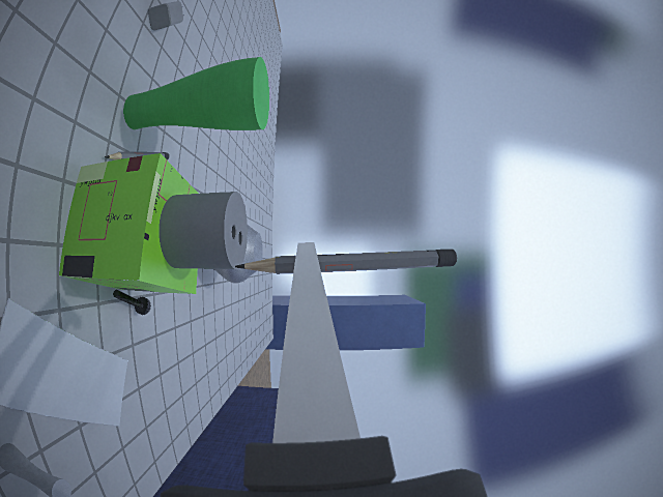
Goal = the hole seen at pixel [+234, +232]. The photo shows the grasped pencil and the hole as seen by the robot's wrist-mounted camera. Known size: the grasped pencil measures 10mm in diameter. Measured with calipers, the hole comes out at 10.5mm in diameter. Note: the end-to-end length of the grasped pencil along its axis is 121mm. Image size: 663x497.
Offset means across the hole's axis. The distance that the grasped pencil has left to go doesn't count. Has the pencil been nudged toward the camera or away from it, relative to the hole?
Toward it

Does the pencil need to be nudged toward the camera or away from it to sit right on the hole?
Away from it

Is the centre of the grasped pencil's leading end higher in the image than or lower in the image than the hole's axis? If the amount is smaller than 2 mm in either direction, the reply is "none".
lower

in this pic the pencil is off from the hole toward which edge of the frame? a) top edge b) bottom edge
b

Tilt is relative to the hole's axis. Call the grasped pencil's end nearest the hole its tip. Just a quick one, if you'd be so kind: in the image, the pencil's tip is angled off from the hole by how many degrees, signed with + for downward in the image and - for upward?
+2°

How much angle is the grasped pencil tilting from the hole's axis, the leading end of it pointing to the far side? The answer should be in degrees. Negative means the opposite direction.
-5

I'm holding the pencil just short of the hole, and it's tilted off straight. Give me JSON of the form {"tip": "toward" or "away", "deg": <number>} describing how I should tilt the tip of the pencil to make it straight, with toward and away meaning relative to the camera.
{"tip": "away", "deg": 5}

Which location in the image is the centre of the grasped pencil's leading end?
(235,266)

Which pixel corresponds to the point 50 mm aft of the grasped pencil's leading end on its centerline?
(330,263)

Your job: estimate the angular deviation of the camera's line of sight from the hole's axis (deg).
72°

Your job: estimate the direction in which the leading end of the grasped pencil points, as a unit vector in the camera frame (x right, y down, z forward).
[-1.00, 0.04, -0.08]

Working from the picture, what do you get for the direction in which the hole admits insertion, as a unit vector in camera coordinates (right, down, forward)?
[-1.00, 0.00, 0.00]

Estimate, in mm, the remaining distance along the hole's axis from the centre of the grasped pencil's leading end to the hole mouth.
21.0 mm

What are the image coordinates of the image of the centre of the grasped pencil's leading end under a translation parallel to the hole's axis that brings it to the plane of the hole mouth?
(199,266)
